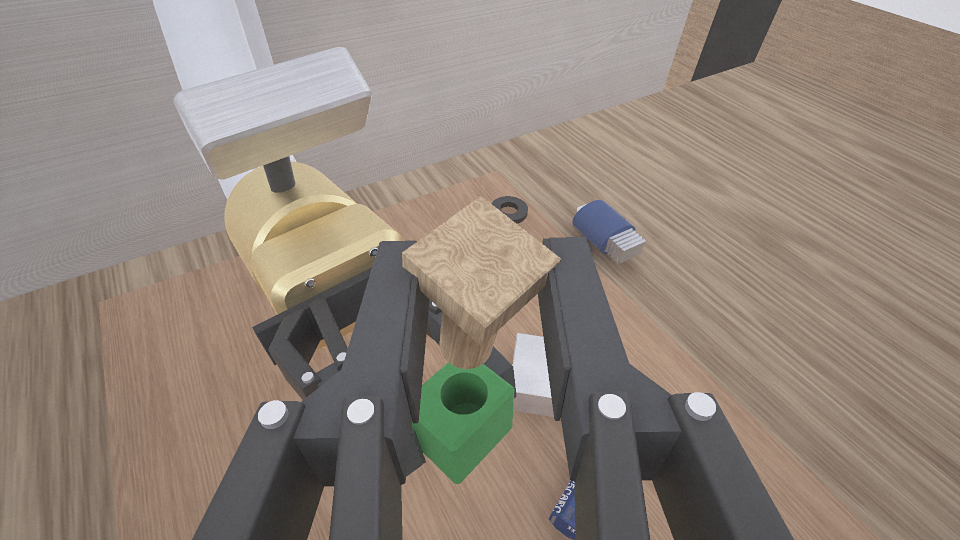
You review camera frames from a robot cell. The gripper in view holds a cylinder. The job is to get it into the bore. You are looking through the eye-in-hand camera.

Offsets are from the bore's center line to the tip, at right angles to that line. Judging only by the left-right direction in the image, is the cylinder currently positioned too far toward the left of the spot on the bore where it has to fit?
No

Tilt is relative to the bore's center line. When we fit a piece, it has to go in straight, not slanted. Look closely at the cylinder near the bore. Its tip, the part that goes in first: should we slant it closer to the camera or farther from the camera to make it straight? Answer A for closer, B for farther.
A

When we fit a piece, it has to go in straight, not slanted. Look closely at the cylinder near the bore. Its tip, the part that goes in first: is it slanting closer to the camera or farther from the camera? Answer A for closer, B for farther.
B

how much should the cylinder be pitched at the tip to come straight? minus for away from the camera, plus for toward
+12.8°

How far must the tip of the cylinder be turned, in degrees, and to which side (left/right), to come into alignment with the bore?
6.1 degrees, right
